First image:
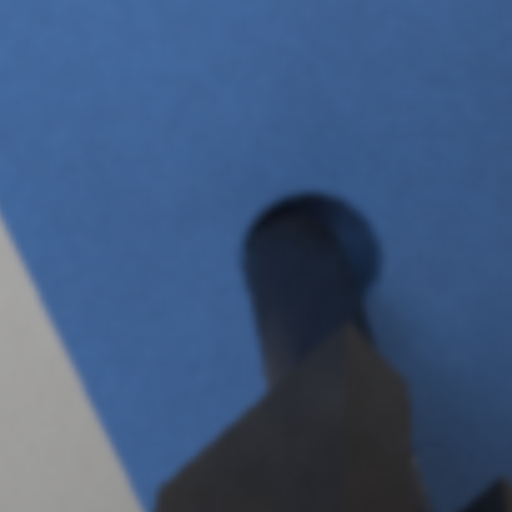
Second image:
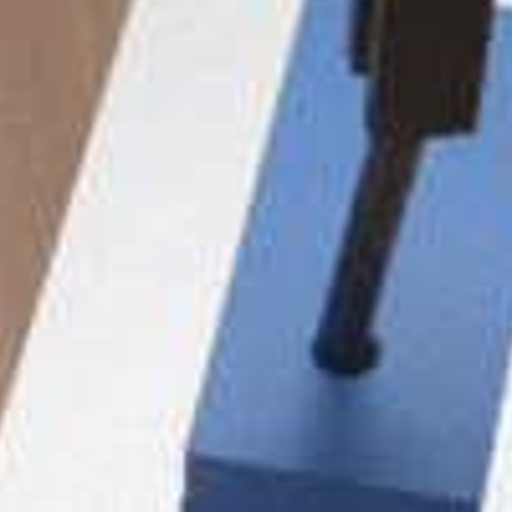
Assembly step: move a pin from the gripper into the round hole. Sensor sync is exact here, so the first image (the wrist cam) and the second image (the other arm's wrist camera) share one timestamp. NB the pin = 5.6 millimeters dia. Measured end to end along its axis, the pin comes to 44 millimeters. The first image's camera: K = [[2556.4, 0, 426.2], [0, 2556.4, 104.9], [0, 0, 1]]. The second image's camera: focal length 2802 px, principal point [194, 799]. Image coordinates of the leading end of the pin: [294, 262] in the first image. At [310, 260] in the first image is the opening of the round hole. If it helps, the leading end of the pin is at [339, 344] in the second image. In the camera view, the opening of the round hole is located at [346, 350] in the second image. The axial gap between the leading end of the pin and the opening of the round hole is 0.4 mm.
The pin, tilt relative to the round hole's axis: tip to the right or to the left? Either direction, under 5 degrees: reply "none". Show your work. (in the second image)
Tip at [339, 344]
20 mm back along its center line: [375, 218]
If it were straight, that would be at [352, 217]
The difference has a component of 23.1 px to the right
At about 9.63 px/mm, that's 23.1 / 9.63 = 2.4 mm
Its back end leans asin(2.4 / 20) = 7° that way, so its tip points to the left
So: Left

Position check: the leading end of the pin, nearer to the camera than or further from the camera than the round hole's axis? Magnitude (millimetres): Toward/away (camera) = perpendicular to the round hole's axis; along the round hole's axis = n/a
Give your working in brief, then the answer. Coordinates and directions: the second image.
The second image: tip at [339, 344], round hole at [346, 350]
The first image: tip at [294, 262], round hole at [310, 260]
Let g be the gap along the axis, d the offset away from the second image's camera, and s the offset to the right in the second image
s ≈ -0.8 mm
In the second image it looks 0.6 mm out along the axis: 0.65 g + 0.76 d = 0.6
In the first image it looks 0.2 mm out along the axis: 0.34 g - 0.8 d - 0.5 s = 0.2
Solving: g = 0.4 mm, d = 0.4 mm
So: Further, 0.4 mm

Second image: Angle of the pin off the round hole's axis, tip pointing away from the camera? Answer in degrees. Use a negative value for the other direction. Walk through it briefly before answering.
Tip at [339, 344]
20 mm back along its center line: [375, 218]
If it were straight, that would be at [352, 217]
The difference has a component of 2.8 px further from the camera
At about 7.16 px/mm, that's 2.8 / 7.16 = 0.4 mm
Its back end leans asin(0.4 / 20) = 1° that way, so its tip points nearer to the camera
So: -1
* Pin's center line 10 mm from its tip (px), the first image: [308, 314]
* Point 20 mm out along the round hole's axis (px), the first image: [303, 401]
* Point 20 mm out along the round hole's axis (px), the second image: [358, 224]
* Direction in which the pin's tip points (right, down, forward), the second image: [-0.14, 0.52, 0.84]
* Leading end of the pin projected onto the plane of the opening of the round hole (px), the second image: [339, 347]
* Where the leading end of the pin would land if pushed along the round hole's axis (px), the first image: [295, 260]

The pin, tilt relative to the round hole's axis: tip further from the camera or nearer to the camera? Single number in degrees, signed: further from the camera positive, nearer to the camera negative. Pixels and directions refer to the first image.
5

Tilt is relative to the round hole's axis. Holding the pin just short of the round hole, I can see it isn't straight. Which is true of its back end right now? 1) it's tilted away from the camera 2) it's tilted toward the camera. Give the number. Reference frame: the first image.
2
